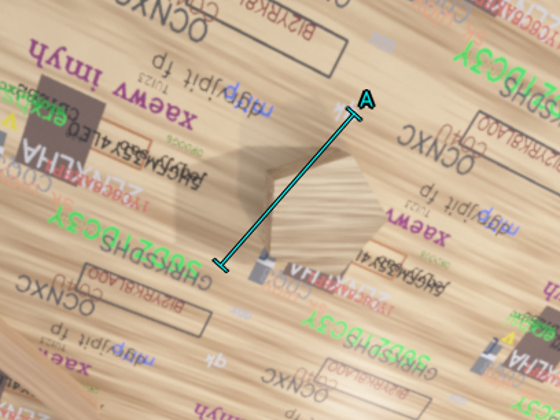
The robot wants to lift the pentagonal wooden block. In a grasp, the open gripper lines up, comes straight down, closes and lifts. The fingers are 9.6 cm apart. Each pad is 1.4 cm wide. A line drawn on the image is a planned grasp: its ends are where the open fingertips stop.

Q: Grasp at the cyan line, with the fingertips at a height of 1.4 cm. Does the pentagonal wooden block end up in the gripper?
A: No
